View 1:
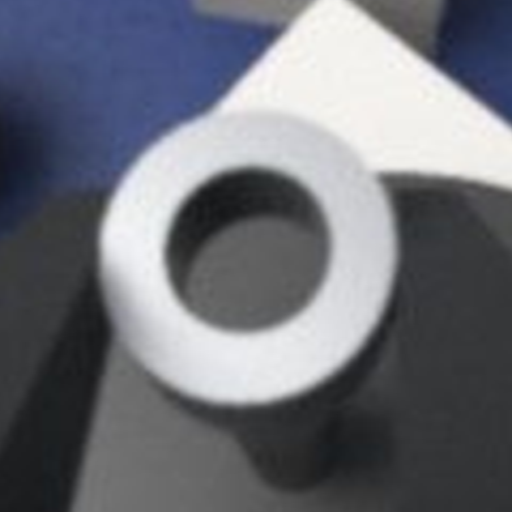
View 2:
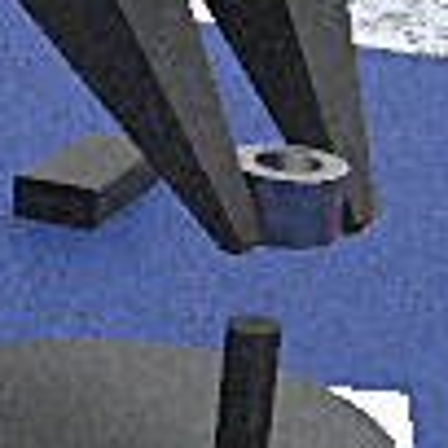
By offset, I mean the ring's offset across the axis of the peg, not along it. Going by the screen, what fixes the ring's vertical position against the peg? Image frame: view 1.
Bring it lower
